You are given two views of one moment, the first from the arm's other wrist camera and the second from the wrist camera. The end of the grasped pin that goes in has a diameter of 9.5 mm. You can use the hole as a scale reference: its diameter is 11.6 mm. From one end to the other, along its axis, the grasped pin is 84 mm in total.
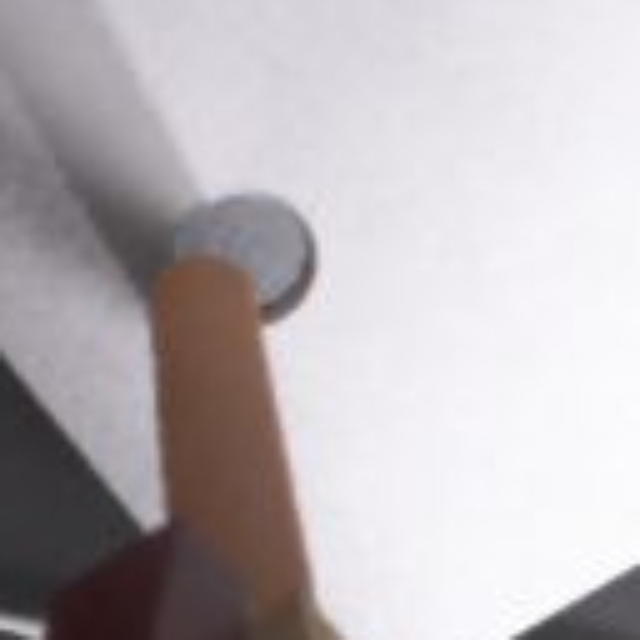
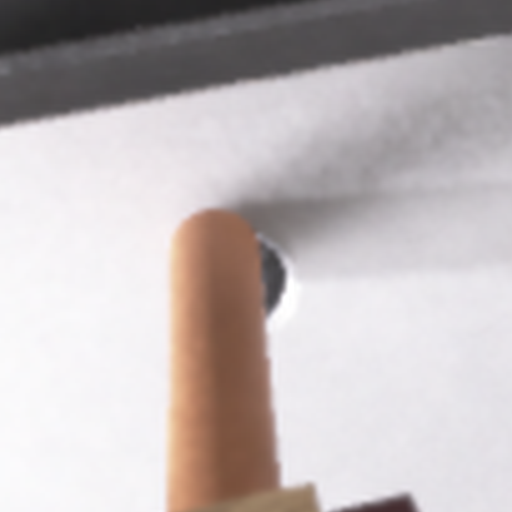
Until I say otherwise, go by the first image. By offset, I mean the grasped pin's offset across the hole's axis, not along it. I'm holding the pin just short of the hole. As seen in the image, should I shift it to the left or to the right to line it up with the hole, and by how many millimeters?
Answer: To the right, 3.8 mm
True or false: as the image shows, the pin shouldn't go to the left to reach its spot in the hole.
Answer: True
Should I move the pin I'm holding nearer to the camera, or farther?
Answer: I should move it nearer.
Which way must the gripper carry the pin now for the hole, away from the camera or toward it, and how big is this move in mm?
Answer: Toward the camera, 3.5 mm.
